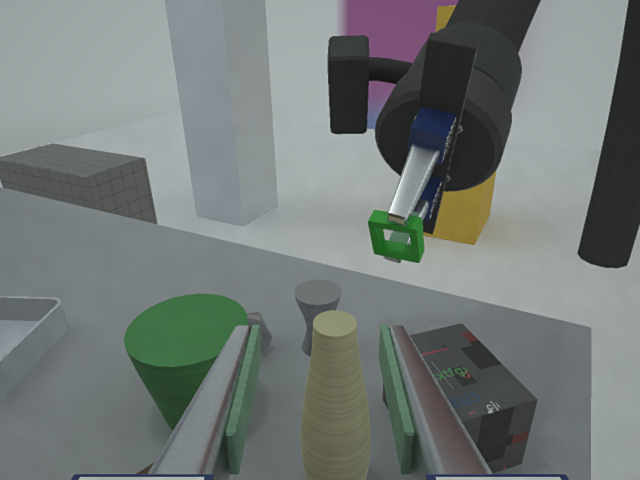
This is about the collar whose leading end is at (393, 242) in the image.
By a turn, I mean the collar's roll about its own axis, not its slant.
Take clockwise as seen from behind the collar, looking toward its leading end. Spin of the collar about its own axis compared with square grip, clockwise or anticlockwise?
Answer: Clockwise

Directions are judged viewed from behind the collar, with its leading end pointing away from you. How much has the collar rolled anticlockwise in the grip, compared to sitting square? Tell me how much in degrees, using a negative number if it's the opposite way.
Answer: -11

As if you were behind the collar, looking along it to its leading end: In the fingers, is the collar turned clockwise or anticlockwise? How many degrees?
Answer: 11 deg clockwise

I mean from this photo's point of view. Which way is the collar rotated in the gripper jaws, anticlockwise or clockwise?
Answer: Anticlockwise
